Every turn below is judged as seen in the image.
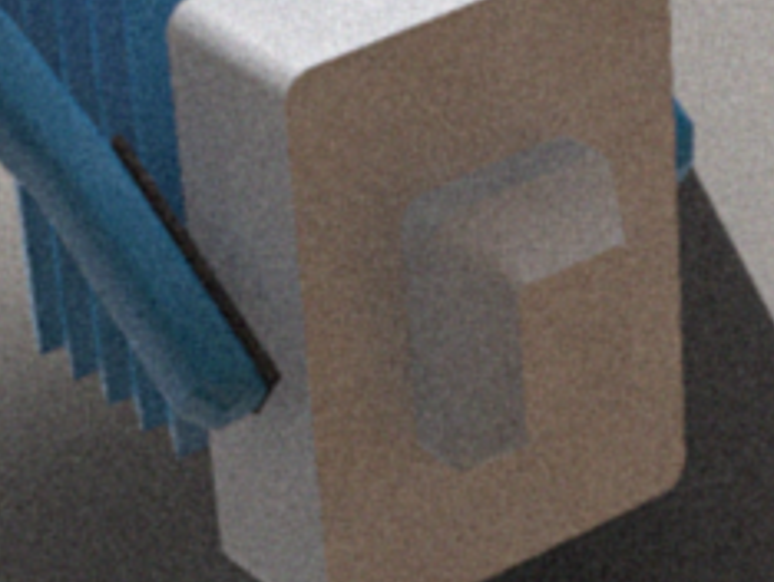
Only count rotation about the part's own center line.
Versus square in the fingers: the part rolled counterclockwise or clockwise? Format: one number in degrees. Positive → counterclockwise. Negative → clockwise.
-4.8
